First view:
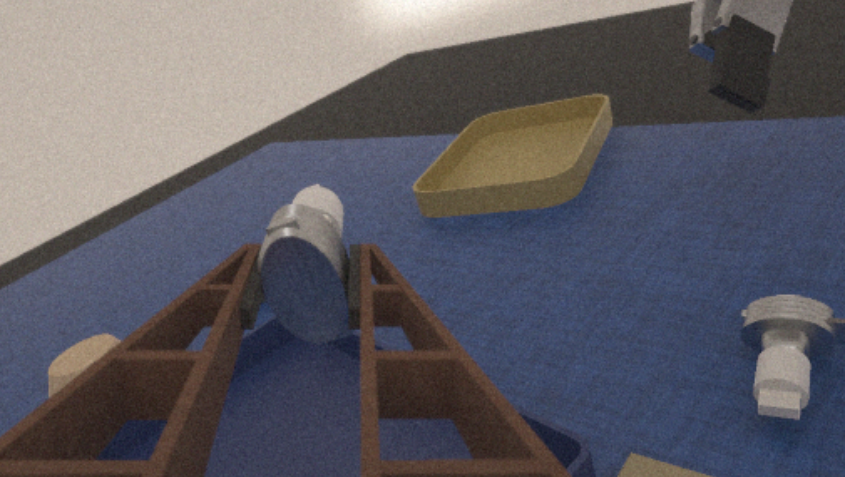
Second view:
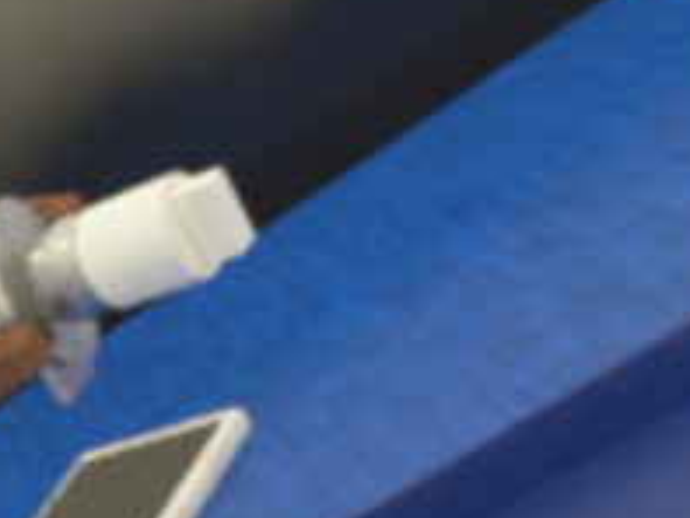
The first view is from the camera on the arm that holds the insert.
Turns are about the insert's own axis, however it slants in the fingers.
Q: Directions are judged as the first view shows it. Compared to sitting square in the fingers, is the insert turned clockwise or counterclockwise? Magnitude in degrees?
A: 19 degrees counterclockwise
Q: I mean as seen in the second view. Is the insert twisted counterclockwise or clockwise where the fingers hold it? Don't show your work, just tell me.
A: clockwise
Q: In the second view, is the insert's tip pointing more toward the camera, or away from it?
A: toward
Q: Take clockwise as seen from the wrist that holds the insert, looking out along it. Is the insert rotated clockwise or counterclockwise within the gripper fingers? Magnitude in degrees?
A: 19 degrees counterclockwise
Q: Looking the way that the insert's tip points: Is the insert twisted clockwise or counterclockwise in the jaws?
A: counterclockwise
